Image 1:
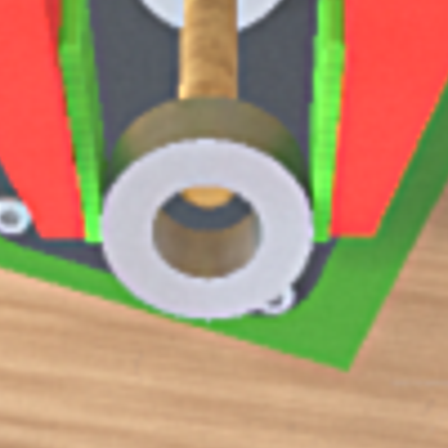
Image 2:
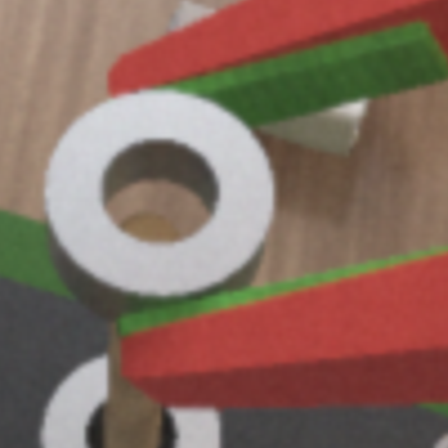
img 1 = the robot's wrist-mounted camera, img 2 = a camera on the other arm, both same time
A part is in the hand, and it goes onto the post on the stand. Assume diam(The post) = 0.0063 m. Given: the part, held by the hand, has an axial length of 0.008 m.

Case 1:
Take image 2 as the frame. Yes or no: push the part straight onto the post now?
Yes. It's lined up and straight, so push it straight on.
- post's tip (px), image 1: (207, 186)
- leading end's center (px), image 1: (207, 186)
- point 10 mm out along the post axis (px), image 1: (206, 241)
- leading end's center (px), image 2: (156, 231)
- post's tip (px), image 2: (146, 237)
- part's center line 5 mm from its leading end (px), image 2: (158, 207)
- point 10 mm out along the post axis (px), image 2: (150, 189)
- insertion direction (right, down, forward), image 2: [-0.02, 0.48, 0.88]
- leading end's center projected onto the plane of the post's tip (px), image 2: (155, 237)
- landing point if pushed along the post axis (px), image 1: (207, 179)
